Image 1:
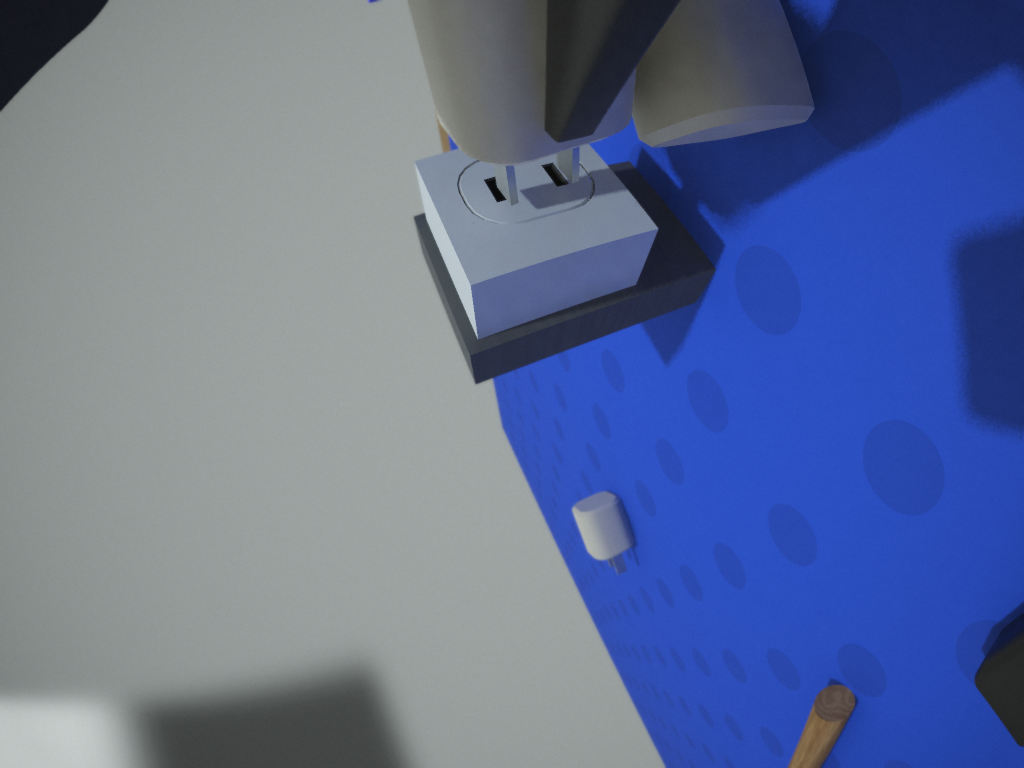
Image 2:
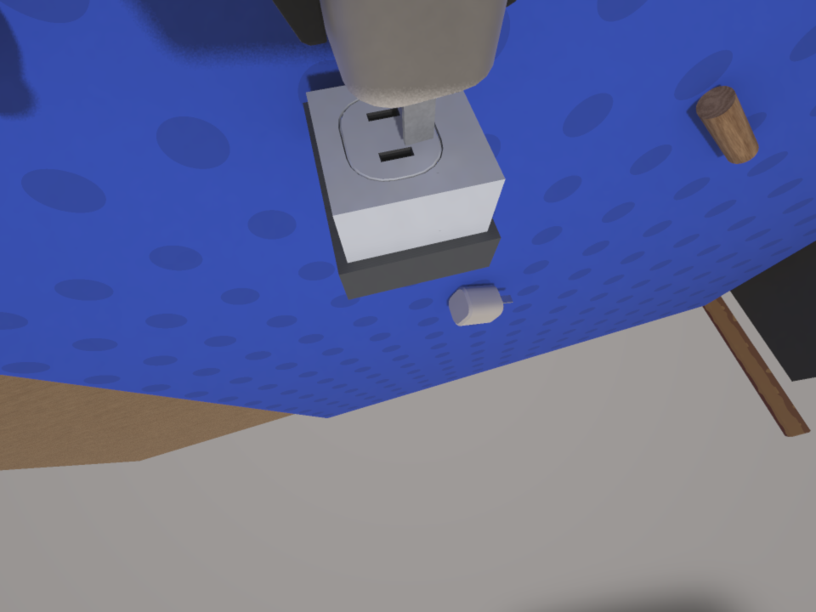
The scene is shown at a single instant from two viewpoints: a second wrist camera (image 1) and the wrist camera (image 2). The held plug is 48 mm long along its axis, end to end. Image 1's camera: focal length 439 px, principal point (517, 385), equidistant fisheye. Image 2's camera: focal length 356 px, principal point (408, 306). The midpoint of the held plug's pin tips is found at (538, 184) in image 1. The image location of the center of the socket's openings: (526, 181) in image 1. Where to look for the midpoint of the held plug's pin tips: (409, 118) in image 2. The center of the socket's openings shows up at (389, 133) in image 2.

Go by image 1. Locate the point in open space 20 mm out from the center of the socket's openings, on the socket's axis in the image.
(529, 96)
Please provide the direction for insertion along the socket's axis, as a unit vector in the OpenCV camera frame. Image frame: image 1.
[-0.01, 0.38, 0.92]
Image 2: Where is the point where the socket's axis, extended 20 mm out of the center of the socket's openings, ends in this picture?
(383, 37)
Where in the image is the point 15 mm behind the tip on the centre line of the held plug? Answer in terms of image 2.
(407, 51)
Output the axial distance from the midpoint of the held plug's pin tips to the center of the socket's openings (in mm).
2.7
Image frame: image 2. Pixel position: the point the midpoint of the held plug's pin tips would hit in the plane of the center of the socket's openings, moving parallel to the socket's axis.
(409, 129)
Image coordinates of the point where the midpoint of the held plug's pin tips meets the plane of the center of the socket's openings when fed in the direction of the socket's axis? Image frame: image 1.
(537, 195)
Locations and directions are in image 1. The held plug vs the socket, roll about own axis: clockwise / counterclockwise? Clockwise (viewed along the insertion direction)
Counterclockwise
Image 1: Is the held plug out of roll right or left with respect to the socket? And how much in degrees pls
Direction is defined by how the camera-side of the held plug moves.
3 degrees right
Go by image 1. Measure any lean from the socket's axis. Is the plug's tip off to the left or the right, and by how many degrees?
The right, 6°
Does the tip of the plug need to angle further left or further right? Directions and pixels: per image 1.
Further left
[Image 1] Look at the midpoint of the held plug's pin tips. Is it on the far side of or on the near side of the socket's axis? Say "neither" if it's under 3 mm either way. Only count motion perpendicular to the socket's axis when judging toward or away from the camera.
Near side
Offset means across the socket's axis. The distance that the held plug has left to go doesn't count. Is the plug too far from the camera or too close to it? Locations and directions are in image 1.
Too close to the camera, by 4.1 mm.
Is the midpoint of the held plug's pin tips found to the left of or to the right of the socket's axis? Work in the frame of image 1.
Right
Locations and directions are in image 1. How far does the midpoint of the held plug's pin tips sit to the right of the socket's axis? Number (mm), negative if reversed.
2.3
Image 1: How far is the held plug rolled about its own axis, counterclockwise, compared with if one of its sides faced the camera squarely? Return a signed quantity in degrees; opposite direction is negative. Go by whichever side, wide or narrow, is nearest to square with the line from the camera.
25
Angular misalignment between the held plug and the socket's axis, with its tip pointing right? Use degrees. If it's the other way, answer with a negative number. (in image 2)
1
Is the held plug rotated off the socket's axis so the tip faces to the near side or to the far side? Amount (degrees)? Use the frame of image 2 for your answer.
6 degrees to the far side
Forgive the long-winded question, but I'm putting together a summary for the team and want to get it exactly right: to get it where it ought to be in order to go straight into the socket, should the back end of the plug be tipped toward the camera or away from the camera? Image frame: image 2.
Away
